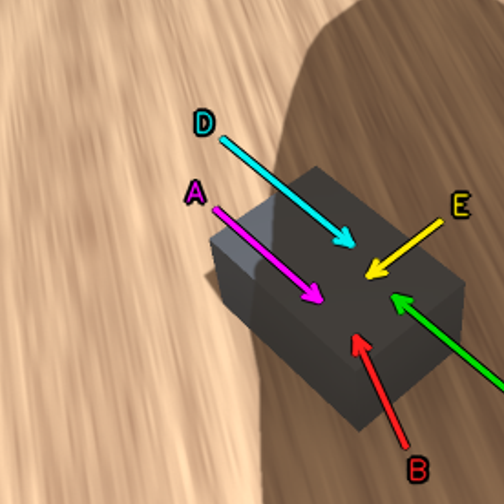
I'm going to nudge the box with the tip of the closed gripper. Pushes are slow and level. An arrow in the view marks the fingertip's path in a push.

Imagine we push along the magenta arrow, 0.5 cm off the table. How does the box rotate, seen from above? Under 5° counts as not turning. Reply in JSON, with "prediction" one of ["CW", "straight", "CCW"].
{"prediction": "straight"}
